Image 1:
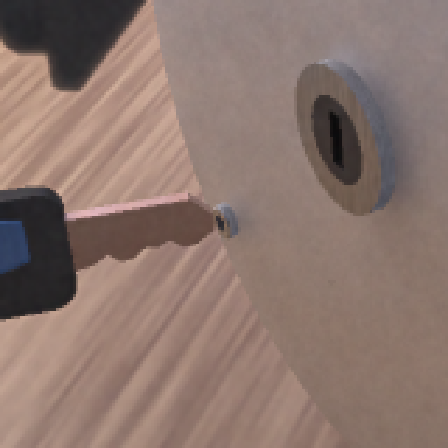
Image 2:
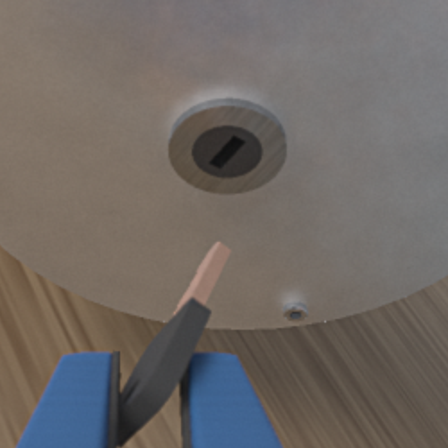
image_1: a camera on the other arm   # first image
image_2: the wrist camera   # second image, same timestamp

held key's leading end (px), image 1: [212, 218]
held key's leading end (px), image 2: [218, 250]
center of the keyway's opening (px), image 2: [226, 152]
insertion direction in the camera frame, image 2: [0.08, -0.60, 0.80]

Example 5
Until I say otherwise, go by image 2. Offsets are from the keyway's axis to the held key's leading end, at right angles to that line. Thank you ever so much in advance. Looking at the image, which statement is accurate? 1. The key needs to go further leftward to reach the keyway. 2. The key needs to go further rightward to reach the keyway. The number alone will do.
2
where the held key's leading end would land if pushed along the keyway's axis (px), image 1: [342, 170]
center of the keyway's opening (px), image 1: [336, 140]

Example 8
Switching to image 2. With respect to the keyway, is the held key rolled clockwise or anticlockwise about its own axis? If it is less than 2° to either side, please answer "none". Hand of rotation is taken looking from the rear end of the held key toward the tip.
anticlockwise

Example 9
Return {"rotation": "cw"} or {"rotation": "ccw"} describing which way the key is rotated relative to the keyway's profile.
{"rotation": "ccw"}
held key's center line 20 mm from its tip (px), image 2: [179, 325]

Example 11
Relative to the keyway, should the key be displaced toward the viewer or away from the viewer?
Toward the viewer

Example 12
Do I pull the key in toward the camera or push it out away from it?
Pull it in toward the camera, 4.7 mm.
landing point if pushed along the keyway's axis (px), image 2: [217, 168]
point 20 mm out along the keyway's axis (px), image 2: [229, 224]
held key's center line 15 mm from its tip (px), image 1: [107, 237]
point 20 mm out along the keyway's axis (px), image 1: [219, 182]

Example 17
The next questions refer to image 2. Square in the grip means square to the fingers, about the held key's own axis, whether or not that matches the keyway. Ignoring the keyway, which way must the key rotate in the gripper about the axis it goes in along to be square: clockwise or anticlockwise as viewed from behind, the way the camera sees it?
anticlockwise

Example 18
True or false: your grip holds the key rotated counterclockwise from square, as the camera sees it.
False

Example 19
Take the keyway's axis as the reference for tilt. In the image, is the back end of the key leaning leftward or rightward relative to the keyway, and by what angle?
Leftward, 18°

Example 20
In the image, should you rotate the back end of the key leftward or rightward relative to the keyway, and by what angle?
Rightward, 18°

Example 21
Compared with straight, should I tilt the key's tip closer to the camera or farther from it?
Closer to the camera.

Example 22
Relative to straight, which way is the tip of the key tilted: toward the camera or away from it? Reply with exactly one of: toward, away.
away

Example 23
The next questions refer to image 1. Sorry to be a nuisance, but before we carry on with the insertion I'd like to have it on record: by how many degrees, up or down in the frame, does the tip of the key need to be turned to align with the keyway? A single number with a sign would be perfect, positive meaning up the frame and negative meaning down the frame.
+11°
